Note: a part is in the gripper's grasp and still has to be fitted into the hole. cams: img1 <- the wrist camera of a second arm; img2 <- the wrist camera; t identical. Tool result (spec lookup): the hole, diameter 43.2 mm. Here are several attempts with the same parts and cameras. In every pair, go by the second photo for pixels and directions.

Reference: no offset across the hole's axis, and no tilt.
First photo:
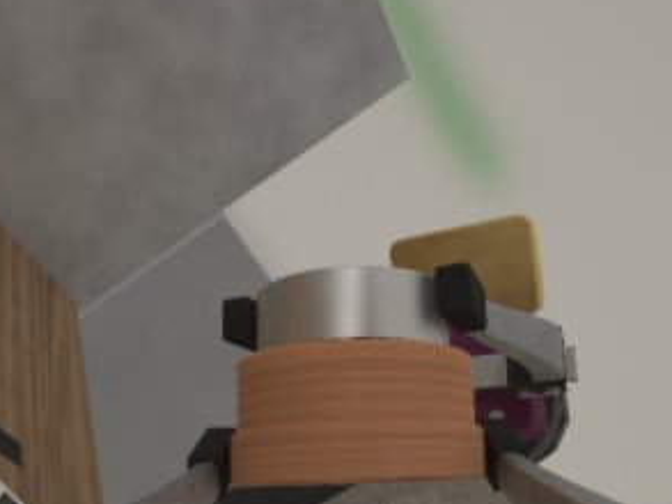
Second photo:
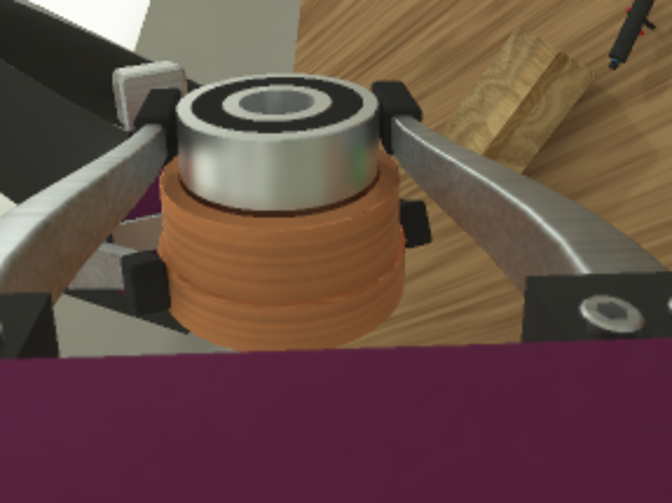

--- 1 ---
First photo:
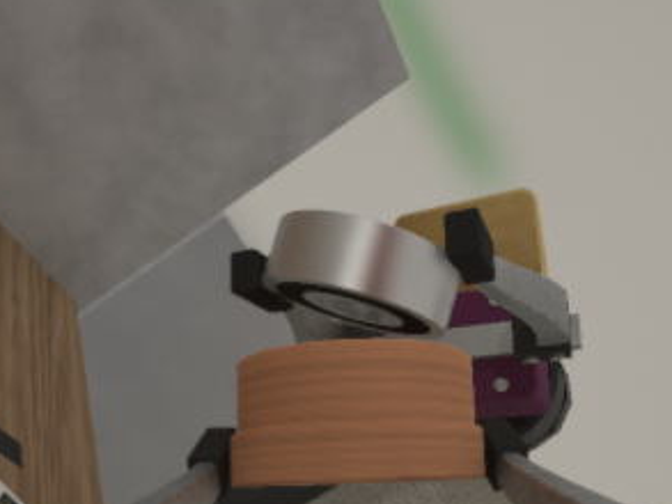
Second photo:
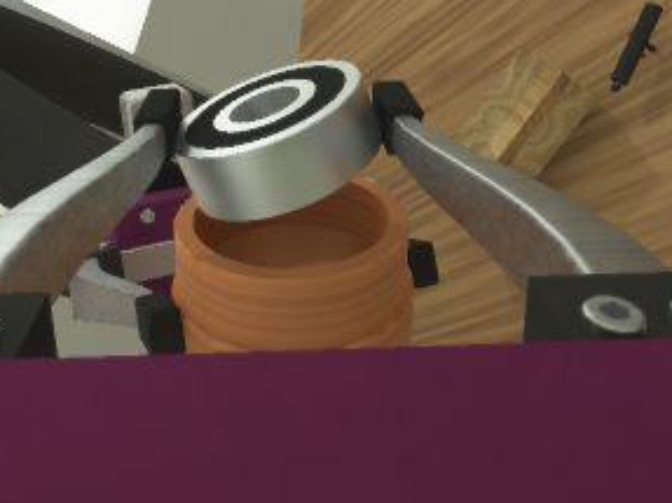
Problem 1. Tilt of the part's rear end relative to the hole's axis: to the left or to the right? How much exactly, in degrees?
Left, 19°
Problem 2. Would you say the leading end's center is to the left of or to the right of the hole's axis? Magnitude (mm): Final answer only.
Left, 0.3 mm
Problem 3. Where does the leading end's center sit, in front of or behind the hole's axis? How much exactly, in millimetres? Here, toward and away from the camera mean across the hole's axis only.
0.0 mm
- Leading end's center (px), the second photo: (287, 161)
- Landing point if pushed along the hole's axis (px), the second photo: (289, 214)
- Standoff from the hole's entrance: 12.5 mm

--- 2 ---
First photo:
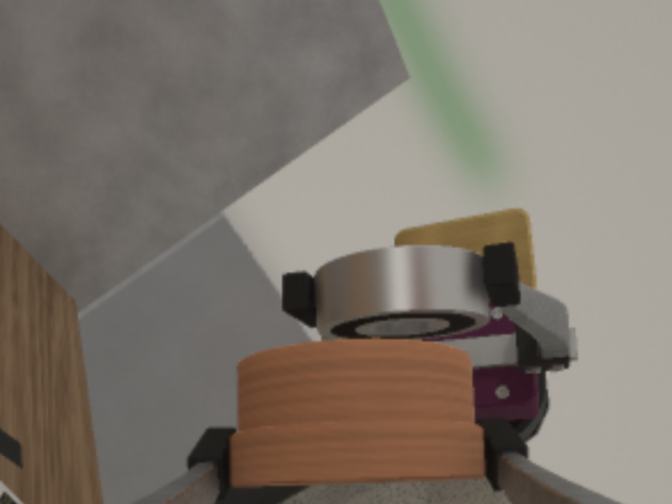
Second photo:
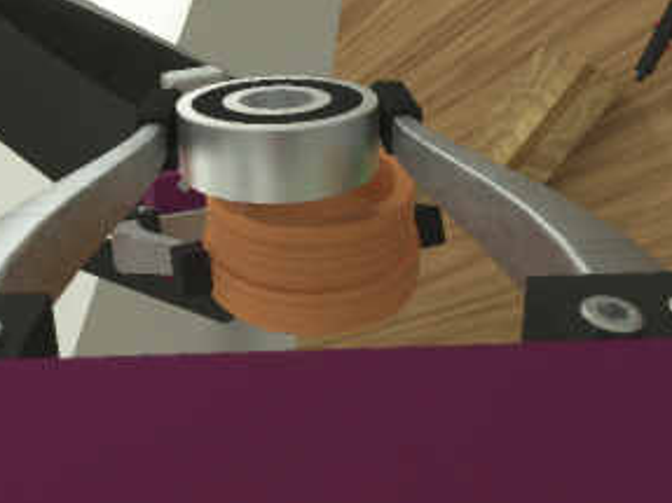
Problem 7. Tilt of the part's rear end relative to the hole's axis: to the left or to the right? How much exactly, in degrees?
0°
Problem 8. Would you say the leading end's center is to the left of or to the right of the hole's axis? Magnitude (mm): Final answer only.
Left, 6.8 mm
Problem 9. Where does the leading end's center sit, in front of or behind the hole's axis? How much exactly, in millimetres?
In front, 19.1 mm
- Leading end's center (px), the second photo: (279, 162)
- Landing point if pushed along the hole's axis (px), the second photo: (280, 213)
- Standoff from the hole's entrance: 12.0 mm
